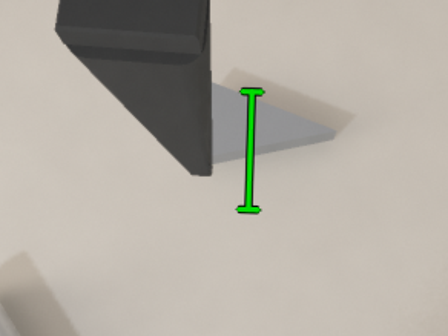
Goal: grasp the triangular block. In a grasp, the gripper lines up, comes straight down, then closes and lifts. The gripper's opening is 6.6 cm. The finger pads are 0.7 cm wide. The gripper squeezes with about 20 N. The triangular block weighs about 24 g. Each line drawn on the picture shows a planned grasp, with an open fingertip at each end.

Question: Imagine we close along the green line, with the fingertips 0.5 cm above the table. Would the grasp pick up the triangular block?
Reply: Yes.
